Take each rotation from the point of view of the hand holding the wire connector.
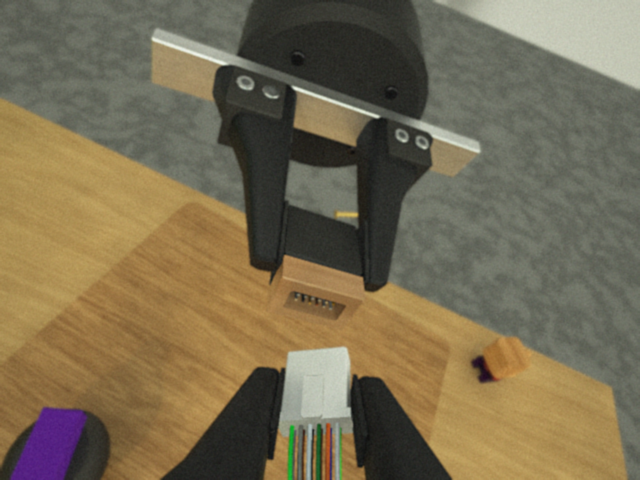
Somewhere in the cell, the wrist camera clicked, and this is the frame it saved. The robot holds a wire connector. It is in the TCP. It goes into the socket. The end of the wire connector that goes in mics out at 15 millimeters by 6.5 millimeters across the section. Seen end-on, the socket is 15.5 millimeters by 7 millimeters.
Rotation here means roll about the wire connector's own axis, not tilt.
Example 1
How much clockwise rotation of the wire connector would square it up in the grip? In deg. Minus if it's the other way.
17
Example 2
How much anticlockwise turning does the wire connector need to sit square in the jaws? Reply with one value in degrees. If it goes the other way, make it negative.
-17
